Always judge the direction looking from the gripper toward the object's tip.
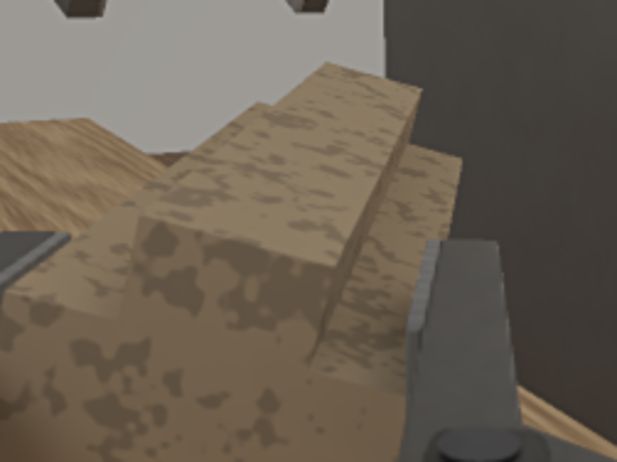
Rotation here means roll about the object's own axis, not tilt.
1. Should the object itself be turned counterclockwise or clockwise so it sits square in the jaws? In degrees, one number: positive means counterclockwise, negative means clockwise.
+15
